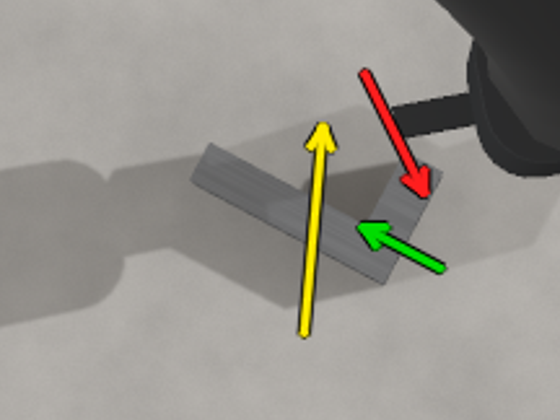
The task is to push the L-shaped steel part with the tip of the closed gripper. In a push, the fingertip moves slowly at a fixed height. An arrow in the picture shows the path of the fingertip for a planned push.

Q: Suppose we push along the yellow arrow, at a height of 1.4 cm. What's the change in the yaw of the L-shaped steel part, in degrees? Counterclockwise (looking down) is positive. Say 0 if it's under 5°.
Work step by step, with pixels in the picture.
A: The push goes from (304, 333) to (322, 127).
In the picture, it goes mostly up.
The center of mass is at (327, 211).
The push's line passes left of the center of mass.
Pushing up, left of the center of mass, turns it clockwise.
Answer: -39
